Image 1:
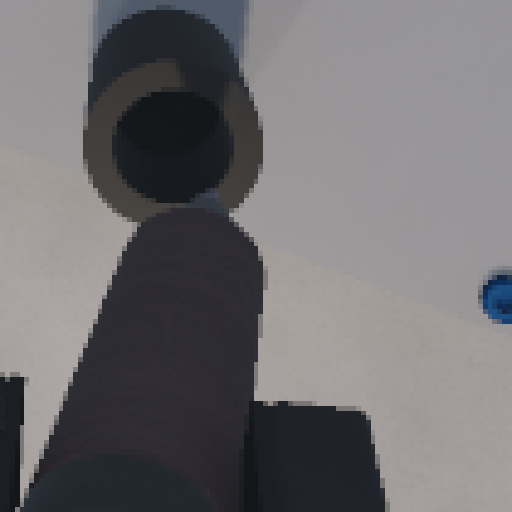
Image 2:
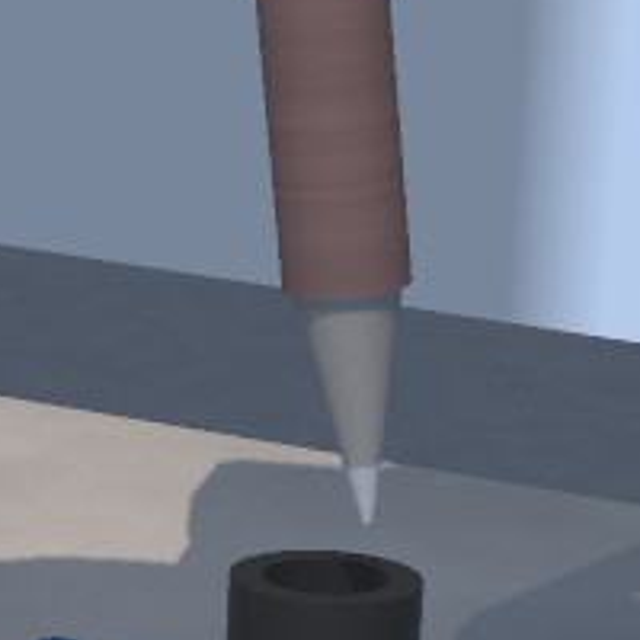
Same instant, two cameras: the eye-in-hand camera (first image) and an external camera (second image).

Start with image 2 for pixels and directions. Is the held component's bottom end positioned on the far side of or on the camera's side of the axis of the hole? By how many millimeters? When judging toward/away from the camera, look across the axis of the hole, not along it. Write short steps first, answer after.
Image 2: leading end at (367, 521), hole at (326, 576)
Image 1: leading end at (211, 196), hole at (172, 147)
Let g be the gap along the axis, d the offset away from image 2's camera, and s the offset to the right in image 2
s ≈ 4.3 mm
In image 2 it looks 6.4 mm out along the axis: 0.96 g + 0.27 d = 6.4
In image 1 it looks 6.3 mm out along the axis: 0.28 g - 0.95 d + 0.13 s = 6.3
Solving: g = 7.7 mm, d = -3.8 mm
Answer: camera's side, 3.8 mm
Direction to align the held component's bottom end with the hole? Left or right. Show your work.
Leading end at (367, 521), hole at (326, 576)
Gap along the axis ≈ 7.7 mm
Pushed straight in, it lands at (363, 587)
Its miss has a component of 38.0 px right
Scale that way ≈ 8.75 px/mm
Offset = 38.0 / 8.75 = 4.3 mm
Answer: left
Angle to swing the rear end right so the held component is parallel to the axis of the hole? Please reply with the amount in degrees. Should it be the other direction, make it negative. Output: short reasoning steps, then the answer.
Leading end at (367, 521)
50 mm back along its center line: (328, 71)
If it were straight, that would be at (390, 71)
The difference has a component of 61.5 px left
At about 9.23 px/mm, that's 61.5 / 9.23 = 6.7 mm
Its rear end leans asin(6.7 / 50) = 8° that way, so its leading end points right
Answer: 8
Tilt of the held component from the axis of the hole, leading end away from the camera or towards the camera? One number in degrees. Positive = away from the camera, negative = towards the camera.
0
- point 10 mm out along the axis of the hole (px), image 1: (175, 170)
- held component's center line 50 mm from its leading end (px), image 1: (168, 371)
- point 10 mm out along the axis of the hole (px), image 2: (330, 491)
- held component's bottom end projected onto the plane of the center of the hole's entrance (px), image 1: (207, 176)
